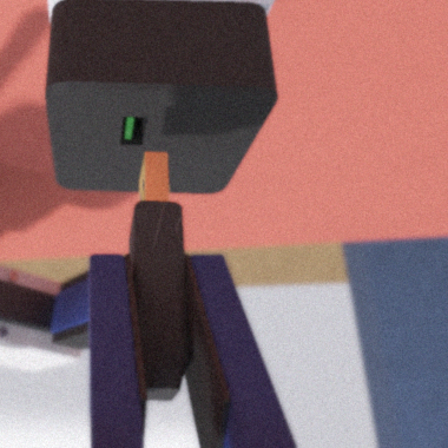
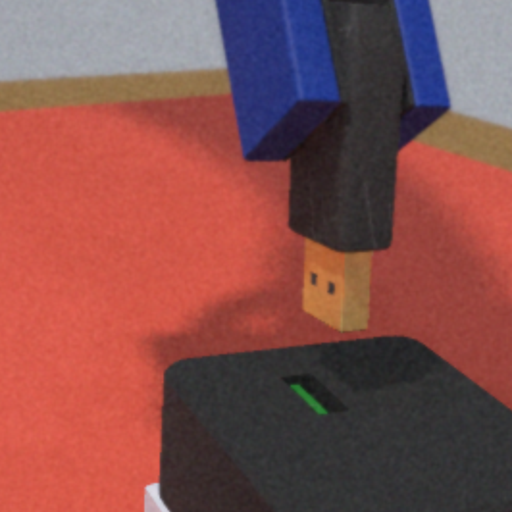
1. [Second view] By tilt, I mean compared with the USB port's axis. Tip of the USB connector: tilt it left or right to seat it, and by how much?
Left by 4°
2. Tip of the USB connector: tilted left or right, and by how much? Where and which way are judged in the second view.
Right by 4°
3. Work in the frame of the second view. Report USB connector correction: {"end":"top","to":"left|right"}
{"end":"top","to":"right"}
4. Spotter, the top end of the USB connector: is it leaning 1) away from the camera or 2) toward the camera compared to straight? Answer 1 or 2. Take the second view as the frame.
1
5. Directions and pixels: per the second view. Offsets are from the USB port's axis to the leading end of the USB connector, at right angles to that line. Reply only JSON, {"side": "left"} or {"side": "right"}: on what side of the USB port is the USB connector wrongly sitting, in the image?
{"side": "right"}
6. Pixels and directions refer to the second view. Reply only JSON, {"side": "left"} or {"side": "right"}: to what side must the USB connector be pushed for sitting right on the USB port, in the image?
{"side": "left"}
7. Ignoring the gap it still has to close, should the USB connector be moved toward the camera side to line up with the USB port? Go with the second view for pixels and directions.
Yes
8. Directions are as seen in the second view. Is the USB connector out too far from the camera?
Yes
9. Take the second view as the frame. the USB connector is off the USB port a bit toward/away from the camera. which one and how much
away, 4.6 mm
